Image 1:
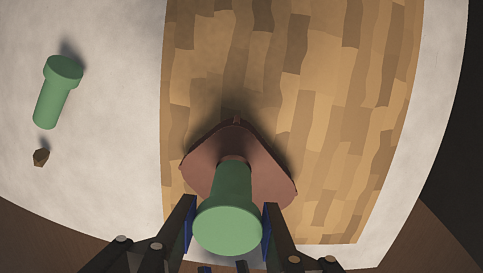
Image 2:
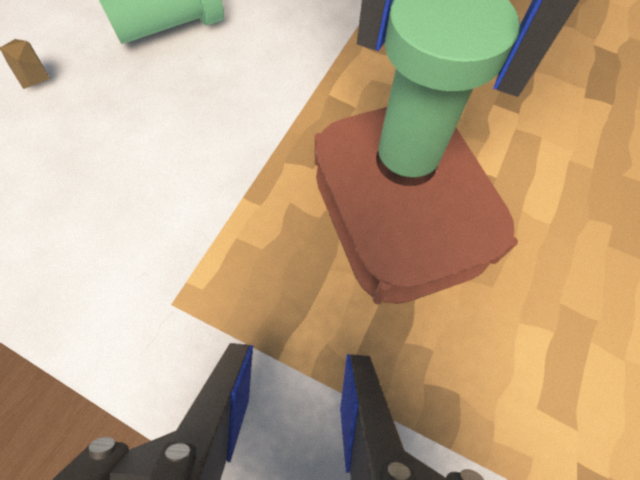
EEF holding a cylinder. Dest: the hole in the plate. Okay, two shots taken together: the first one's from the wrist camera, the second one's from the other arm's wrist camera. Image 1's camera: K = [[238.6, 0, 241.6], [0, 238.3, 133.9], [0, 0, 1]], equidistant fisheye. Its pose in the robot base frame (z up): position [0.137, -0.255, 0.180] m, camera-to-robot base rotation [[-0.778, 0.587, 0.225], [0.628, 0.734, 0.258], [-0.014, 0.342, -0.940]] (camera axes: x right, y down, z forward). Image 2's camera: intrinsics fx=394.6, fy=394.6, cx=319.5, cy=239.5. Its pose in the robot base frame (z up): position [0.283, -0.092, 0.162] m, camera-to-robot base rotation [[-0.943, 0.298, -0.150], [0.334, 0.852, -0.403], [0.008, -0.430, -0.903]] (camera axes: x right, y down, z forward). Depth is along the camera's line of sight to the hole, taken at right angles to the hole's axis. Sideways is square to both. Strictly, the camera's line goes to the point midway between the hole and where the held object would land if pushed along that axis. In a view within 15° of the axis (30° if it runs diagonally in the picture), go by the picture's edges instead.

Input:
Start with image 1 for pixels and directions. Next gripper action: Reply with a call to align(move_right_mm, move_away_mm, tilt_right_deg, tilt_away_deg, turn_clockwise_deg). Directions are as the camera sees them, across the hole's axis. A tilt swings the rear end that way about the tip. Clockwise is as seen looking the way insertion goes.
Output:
align(0.0, -0.3, 0, 0, 0)

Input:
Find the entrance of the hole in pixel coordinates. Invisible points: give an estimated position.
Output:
x=233, y=171

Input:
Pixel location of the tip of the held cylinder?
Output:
x=233, y=175

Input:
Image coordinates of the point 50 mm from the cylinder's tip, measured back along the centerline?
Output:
x=228, y=215

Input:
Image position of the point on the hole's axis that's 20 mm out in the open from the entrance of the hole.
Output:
x=232, y=183

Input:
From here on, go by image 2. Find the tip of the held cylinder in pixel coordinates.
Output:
x=409, y=150

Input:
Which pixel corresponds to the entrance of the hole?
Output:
x=406, y=160

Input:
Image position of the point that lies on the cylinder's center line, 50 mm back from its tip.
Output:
x=440, y=58

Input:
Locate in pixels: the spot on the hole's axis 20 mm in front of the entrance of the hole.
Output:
x=416, y=131

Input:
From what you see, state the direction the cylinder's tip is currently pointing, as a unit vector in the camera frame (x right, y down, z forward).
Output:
[-0.01, 0.43, 0.90]

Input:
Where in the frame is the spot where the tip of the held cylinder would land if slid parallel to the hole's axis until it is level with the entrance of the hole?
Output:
x=406, y=160

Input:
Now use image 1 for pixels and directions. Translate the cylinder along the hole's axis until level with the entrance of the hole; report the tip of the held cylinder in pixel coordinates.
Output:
x=233, y=171
